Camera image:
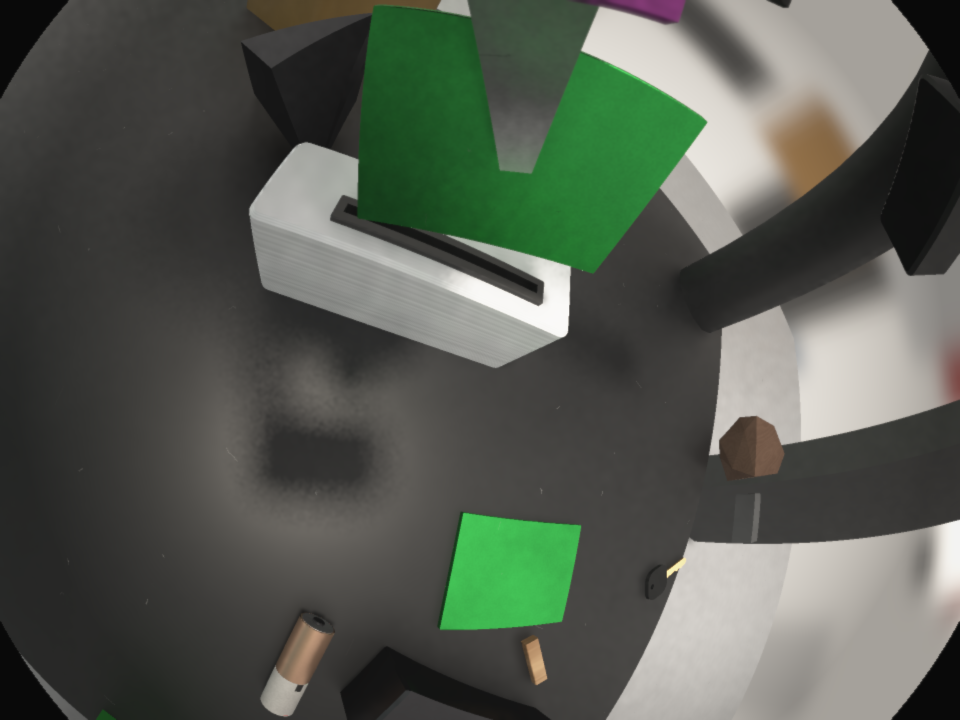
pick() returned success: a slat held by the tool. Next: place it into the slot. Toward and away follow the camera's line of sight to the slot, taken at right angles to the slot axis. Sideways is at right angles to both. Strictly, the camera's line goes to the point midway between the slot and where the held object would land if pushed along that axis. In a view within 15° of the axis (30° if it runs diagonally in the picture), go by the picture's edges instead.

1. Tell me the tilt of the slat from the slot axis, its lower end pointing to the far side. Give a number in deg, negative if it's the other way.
-3

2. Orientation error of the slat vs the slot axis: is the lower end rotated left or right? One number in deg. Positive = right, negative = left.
+16

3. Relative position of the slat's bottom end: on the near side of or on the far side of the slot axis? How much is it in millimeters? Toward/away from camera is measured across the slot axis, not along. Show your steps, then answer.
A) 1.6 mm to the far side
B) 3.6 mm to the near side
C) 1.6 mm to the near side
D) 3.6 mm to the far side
Lower end at (481, 239), slot at (447, 248)
Gap along the axis ≈ 16.0 mm
Pushed straight in, it lands at (457, 266)
Its miss has a component of 8.8 px to the near side
Scale that way ≈ 2.45 px/mm
Offset = 8.8 / 2.45 = 3.6 mm
Answer: B

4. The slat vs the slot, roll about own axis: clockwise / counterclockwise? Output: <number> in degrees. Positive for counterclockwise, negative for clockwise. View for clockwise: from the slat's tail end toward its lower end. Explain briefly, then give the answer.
Across its lower end, its midline runs from (359, 215) to (592, 270)
Matched to the slot, that would run from (361, 211) to (592, 274)
So it's rolled about 3° counterclockwise
Answer: +3
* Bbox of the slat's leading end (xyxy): [357, 211, 592, 274]
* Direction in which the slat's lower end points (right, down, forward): [-0.26, 0.44, 0.86]
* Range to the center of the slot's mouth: 10.9 cm
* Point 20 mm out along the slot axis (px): (476, 210)
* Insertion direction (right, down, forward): [-0.46, 0.25, 0.85]
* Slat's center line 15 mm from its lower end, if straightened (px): (510, 207)
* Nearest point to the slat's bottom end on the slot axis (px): (470, 218)
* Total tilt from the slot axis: 16°
